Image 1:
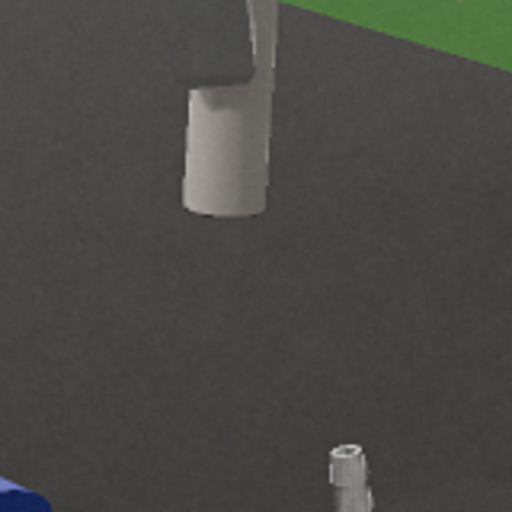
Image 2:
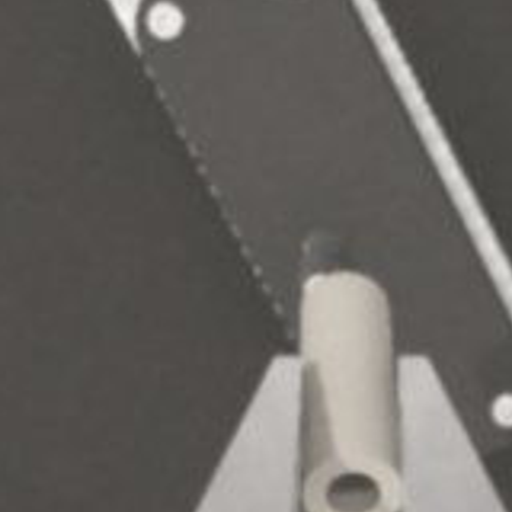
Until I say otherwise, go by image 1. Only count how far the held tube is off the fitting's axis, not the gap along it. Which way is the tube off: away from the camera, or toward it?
away
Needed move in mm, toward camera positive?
4.8 mm
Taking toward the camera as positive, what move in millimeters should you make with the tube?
4.8 mm
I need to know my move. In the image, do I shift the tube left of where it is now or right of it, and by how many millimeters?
Right of it, 10.4 mm
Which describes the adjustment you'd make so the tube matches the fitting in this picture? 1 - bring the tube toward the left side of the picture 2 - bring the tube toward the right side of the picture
2
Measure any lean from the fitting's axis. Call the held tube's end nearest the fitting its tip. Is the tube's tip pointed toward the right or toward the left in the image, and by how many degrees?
Toward the left, 11°
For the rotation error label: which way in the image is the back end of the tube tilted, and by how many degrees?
Right, 11°
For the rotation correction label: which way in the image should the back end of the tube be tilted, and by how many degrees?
Left, 11°
